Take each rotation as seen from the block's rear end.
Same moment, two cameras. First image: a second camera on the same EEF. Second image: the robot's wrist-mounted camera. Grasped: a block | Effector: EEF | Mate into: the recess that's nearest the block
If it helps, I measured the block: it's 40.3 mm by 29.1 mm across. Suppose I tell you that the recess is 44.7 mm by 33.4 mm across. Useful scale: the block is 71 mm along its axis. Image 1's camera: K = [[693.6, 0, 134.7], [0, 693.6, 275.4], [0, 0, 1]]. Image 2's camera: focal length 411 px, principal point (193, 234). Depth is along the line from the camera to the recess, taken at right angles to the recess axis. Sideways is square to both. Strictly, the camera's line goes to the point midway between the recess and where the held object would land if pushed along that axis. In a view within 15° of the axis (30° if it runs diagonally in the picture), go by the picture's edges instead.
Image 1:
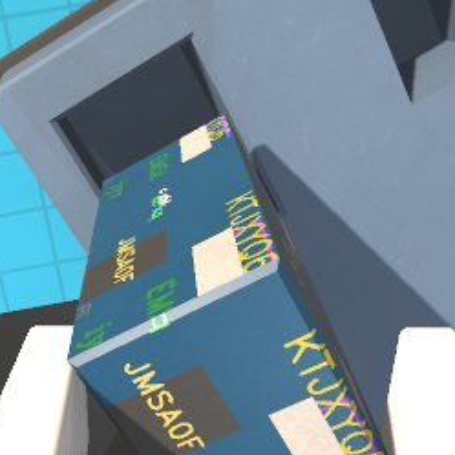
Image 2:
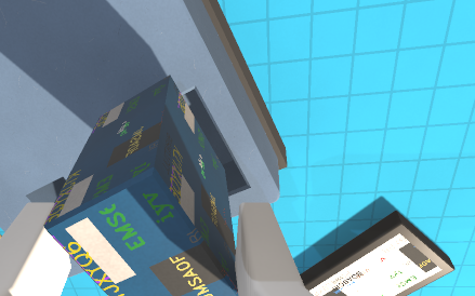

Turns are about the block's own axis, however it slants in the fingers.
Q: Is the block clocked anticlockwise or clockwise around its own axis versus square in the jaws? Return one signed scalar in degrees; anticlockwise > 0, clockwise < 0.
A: +29
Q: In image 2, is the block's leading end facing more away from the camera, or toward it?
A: away
